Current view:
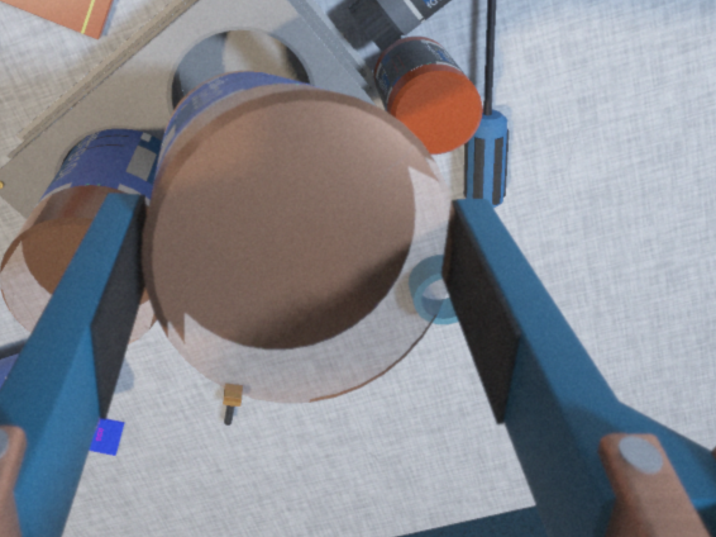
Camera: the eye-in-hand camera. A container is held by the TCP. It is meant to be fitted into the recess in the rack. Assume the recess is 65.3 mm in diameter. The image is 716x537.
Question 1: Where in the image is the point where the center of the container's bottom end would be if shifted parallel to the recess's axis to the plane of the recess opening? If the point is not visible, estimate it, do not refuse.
[249, 100]

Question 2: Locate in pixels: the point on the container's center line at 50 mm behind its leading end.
[259, 175]

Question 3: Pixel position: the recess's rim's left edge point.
[171, 90]

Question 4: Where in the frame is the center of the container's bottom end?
[244, 151]

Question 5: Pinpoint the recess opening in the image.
[241, 98]

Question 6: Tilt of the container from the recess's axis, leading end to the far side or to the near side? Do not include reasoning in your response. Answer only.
far side

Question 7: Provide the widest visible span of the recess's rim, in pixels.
141 px

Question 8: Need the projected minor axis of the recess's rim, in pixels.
130 px

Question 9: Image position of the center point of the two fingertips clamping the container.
[297, 235]

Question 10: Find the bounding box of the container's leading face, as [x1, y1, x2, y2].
[167, 75, 318, 225]

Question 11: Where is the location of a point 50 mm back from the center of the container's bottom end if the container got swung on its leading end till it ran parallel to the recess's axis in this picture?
[236, 222]

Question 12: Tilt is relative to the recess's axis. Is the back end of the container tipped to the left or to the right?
right

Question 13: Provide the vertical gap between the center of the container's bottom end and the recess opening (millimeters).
51.9 mm

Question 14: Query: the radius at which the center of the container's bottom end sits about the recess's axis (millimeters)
4.0 mm
